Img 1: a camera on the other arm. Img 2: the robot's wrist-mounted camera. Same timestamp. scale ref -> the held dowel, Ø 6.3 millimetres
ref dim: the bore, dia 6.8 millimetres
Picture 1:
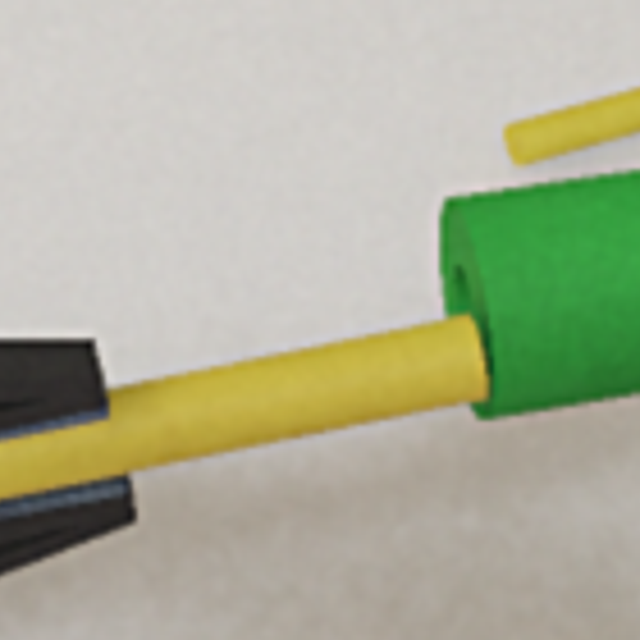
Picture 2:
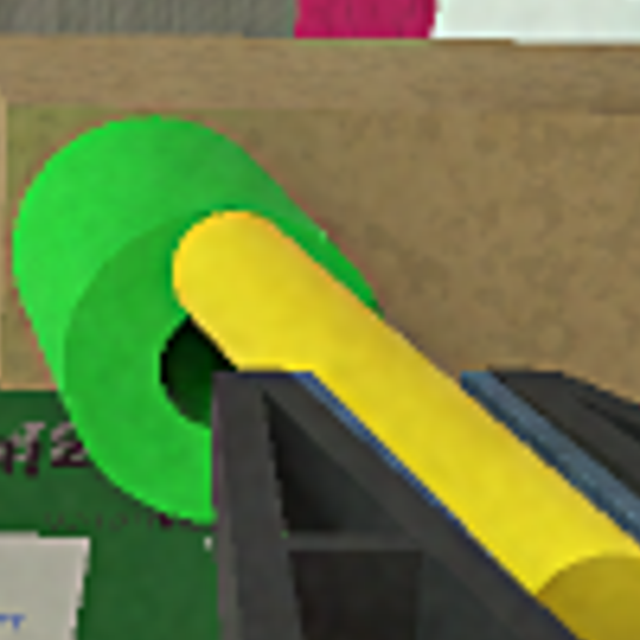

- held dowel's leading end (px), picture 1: [476, 356]
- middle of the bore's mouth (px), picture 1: [464, 309]
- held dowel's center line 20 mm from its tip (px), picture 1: [205, 412]
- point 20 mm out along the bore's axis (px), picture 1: [198, 351]
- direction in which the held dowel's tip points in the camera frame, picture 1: [0.98, -0.20, 0.03]
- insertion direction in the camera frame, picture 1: [0.98, -0.16, 0.10]
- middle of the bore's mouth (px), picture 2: [225, 367]
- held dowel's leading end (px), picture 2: [233, 270]
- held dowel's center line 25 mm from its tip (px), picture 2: [373, 409]
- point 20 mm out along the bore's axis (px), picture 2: [297, 478]
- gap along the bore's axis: 0.4 mm
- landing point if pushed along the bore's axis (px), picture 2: [231, 269]
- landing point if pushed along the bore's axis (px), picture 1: [482, 355]

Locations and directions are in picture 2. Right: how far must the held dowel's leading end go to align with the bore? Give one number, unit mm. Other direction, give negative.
-0.1

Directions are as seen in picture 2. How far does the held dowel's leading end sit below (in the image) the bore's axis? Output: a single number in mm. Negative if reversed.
-5.3

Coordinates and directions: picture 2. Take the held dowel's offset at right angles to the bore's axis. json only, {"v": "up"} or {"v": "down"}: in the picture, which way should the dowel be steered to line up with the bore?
{"v": "down"}

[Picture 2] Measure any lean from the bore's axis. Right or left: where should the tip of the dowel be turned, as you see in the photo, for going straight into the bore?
right

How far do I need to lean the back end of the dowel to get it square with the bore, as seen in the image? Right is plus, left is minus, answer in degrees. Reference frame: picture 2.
-4°
